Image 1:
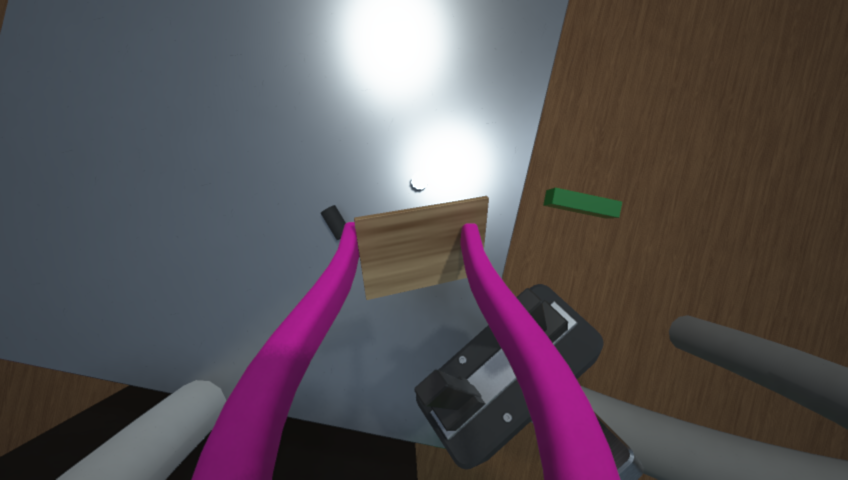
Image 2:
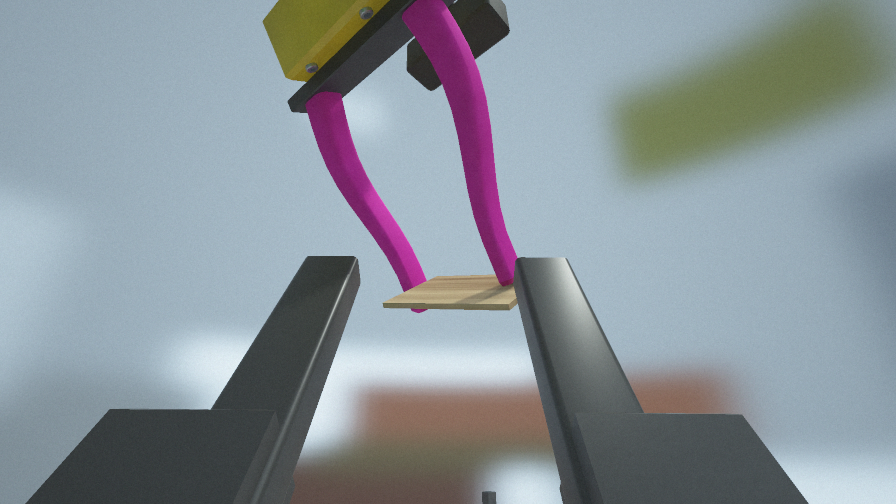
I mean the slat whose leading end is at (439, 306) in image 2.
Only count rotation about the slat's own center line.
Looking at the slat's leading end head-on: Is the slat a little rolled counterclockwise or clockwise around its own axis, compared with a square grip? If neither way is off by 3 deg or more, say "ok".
Clockwise
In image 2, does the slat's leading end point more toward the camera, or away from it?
Toward
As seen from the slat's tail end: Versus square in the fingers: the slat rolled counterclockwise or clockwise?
Counterclockwise
